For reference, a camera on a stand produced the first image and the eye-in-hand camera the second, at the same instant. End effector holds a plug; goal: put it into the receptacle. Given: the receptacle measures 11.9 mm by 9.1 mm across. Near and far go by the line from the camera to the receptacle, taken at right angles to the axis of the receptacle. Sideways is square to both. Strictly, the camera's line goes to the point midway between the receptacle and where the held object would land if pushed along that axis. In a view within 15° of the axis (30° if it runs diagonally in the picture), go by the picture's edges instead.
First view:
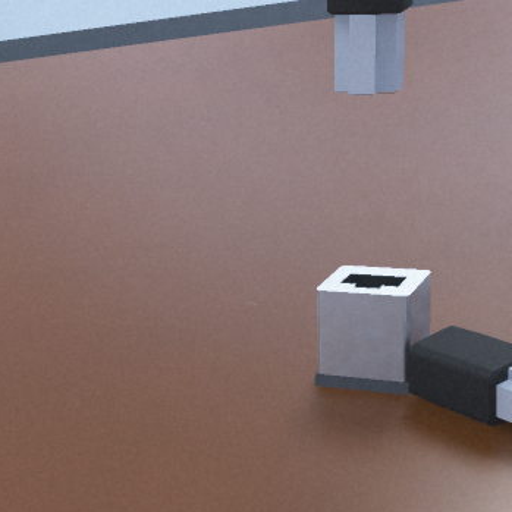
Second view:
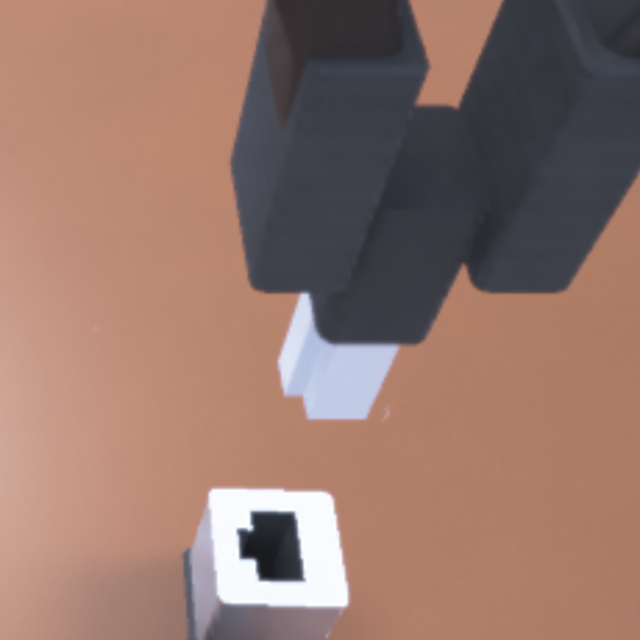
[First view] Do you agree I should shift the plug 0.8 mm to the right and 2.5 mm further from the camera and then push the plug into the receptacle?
Yes. It's already straight, so go ahead.
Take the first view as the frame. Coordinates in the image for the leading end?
[368, 89]
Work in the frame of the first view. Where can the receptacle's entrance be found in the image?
[374, 280]
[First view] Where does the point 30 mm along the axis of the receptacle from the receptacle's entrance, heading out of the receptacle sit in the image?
[373, 133]
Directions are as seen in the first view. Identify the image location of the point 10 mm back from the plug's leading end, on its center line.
[369, 37]
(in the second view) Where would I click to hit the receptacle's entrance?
[277, 545]
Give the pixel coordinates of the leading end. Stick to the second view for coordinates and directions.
[327, 379]
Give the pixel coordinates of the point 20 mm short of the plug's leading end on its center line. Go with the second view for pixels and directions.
[374, 263]
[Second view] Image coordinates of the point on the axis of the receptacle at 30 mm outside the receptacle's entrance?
[330, 424]
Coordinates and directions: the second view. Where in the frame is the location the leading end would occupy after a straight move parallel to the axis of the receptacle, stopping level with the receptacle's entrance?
[259, 545]
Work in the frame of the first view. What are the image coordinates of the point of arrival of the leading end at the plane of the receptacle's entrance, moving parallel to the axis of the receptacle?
[370, 283]
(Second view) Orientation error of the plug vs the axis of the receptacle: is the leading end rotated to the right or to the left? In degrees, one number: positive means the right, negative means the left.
0.3
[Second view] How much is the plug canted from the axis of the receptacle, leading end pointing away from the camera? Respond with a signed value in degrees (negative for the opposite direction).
1.9
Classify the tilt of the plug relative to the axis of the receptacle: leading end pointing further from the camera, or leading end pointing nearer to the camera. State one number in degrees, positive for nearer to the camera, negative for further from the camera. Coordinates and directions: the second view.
-1.9
